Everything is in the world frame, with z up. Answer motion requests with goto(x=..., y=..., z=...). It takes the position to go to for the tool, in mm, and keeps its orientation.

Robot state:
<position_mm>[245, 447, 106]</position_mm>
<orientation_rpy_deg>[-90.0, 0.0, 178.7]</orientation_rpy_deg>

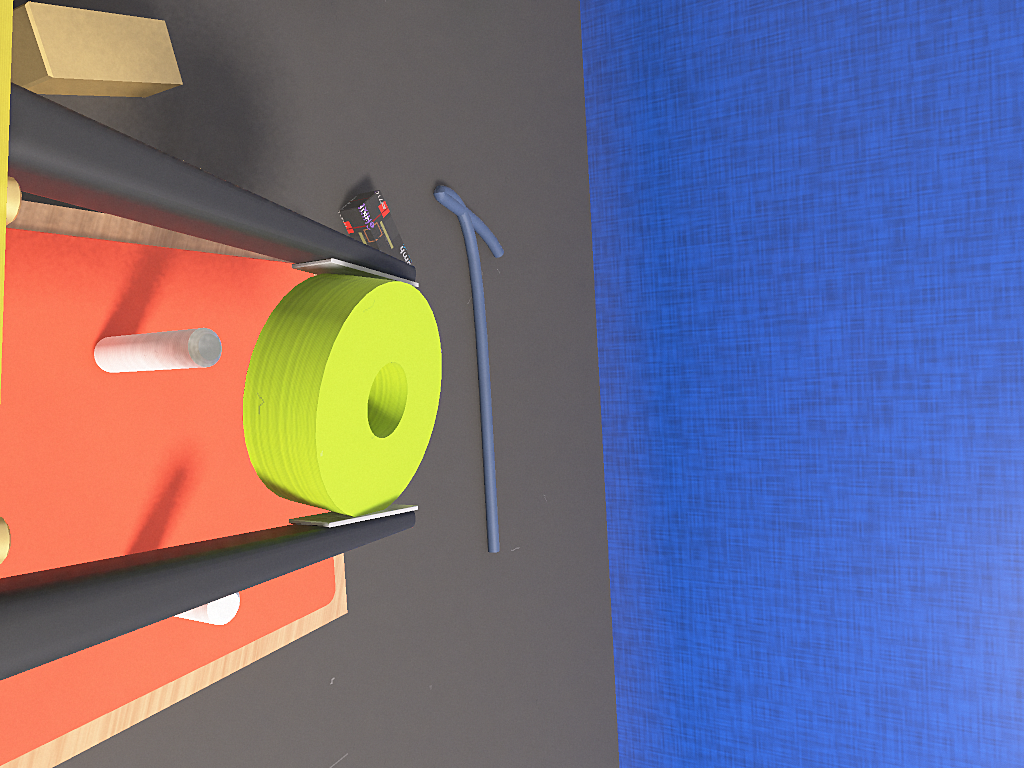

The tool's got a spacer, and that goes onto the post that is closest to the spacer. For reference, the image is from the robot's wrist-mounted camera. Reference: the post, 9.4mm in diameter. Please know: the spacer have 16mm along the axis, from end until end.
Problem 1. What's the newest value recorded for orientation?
[-90.0, 0.0, 178.7]
